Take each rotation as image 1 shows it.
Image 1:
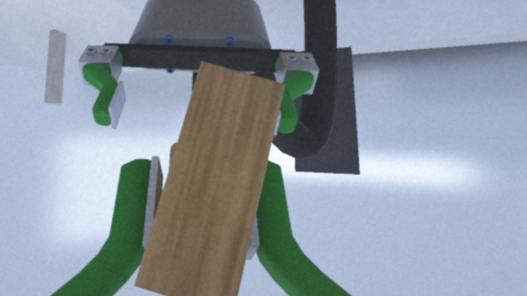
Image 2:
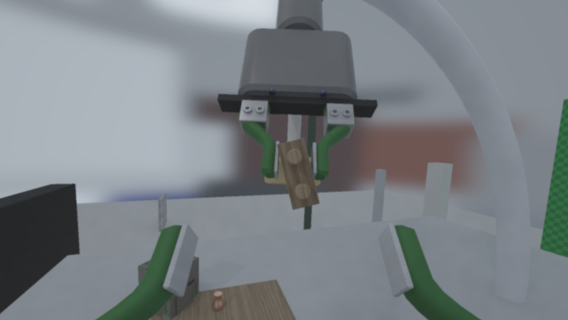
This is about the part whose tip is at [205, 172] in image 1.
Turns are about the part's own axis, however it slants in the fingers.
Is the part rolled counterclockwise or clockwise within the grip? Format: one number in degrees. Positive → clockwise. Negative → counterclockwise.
15.9

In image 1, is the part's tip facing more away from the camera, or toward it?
Away
